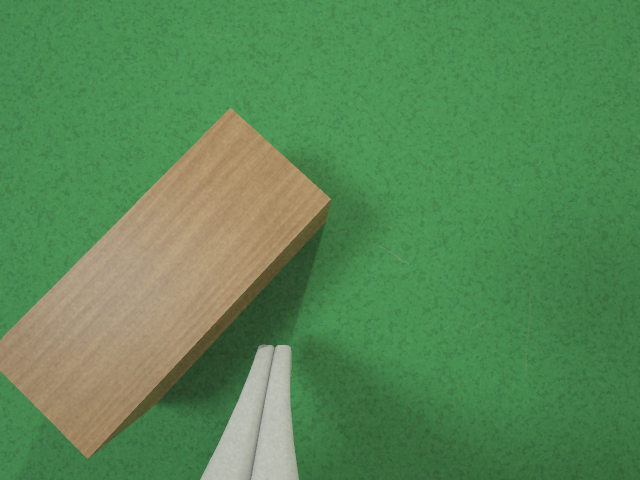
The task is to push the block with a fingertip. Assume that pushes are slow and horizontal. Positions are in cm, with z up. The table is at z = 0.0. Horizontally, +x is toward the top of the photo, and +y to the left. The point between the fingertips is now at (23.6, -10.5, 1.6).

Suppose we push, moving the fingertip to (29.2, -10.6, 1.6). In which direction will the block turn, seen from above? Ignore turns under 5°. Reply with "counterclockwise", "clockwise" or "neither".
counterclockwise

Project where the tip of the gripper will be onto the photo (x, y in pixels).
(280, 158)

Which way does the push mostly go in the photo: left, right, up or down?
up
